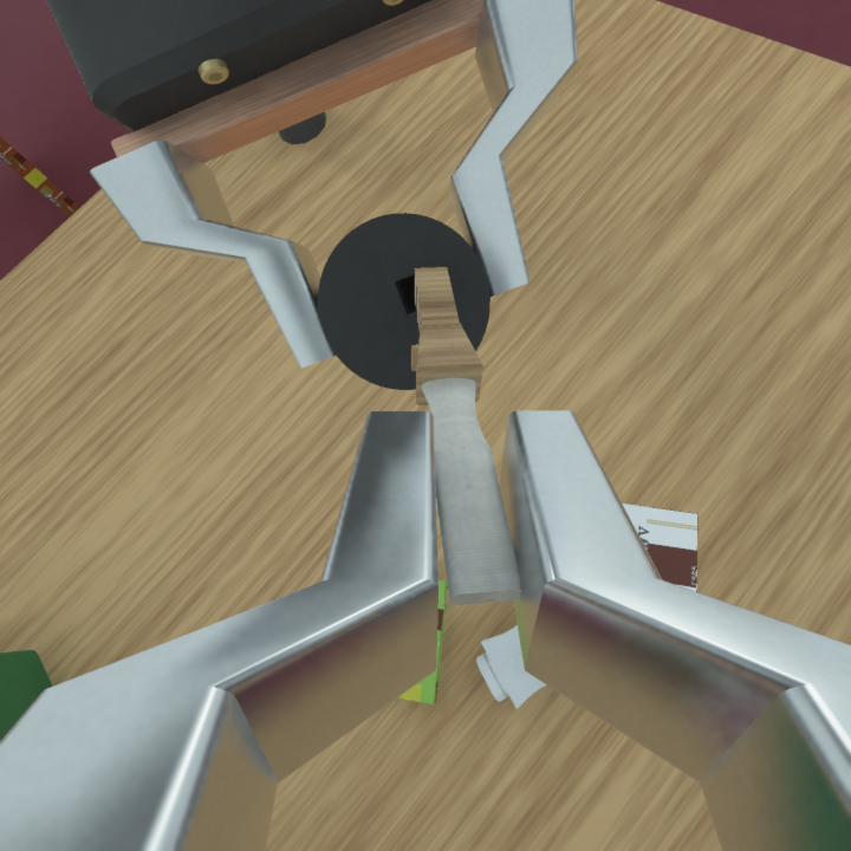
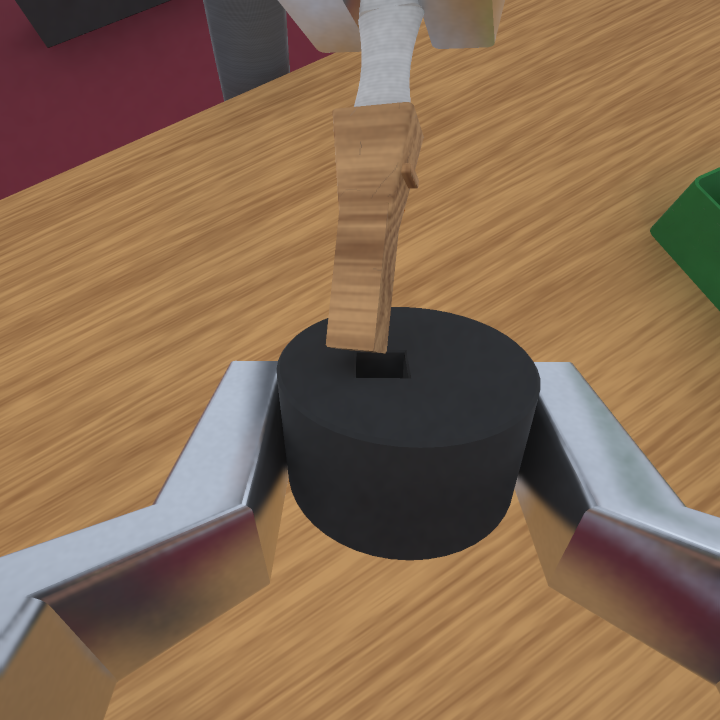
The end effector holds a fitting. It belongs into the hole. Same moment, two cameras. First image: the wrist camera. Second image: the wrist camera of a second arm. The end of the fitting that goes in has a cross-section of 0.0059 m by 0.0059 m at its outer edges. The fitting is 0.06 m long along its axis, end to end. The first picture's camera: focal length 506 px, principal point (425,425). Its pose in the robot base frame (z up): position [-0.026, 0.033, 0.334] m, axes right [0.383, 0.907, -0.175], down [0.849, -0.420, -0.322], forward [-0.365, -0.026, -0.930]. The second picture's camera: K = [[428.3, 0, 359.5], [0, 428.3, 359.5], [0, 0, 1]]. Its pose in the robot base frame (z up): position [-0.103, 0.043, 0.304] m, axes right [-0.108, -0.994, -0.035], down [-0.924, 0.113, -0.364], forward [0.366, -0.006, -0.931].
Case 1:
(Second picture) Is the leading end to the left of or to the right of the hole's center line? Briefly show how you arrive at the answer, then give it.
Leading end at (357,350), hole at (381,363)
Gap along the axis ≈ 2.5 mm
Pushed straight in, it lands at (357,368)
Its miss has a component of 24.1 px left
Scale that way ≈ 7.92 px/mm
Offset = 24.1 / 7.92 = 3.0 mm
So: Left

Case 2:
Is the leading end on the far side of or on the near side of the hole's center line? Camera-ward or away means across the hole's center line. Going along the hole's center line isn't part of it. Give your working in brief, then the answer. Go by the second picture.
Leading end at (357,350), hole at (381,363)
Gap along the axis ≈ 2.5 mm
Pushed straight in, it lands at (357,368)
Its miss has a component of 5.2 px to the near side
Scale that way ≈ 4.14 px/mm
Offset = 5.2 / 4.14 = 1.3 mm
So: Near side

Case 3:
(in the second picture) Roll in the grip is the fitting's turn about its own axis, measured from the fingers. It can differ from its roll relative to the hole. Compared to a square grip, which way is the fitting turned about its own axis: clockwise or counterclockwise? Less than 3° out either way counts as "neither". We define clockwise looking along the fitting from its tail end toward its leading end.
neither

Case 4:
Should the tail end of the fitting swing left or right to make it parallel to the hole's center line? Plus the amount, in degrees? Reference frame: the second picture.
5° left

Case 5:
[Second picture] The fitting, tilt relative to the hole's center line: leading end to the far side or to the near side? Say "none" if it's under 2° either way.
Near side

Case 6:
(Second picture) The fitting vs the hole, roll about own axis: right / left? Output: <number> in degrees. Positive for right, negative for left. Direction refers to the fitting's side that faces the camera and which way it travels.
-19

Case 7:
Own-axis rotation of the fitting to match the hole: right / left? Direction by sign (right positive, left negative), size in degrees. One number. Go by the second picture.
+19
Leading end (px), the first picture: (430,281)
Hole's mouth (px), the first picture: (417,292)
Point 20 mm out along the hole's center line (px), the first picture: (415,299)
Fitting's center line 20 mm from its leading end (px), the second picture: (373,187)
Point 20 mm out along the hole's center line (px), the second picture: (386,197)
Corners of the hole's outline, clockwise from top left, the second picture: (356,350), (404,350), (408,377), (355,376)
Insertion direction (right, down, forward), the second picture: [0.00, 0.86, 0.51]
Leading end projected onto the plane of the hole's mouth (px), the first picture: (430,280)

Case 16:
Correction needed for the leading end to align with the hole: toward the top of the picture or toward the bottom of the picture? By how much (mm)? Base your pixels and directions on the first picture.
2.2 mm down

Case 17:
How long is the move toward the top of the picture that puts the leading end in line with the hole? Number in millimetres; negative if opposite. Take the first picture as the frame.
-2.2
